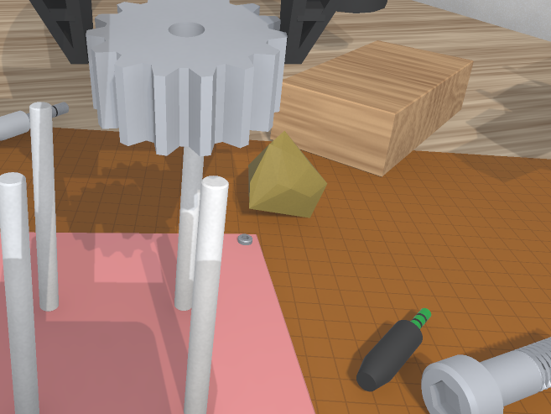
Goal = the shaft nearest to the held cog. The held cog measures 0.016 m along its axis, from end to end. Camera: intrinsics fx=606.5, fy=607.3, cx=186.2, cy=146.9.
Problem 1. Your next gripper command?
Swing the held cog's rear end 3° to the right and 11° further from the camera, pivoting on its lower end. Shift the held cog 7.1 mm to the right and 1.8 mm nearer to the camera. Then guide it straight on.
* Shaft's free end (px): (215, 181)
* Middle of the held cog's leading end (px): (186, 102)
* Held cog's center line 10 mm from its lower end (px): (186, 57)
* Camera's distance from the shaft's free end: 12.8 cm
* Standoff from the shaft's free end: 16.4 mm
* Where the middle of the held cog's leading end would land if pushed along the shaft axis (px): (182, 174)
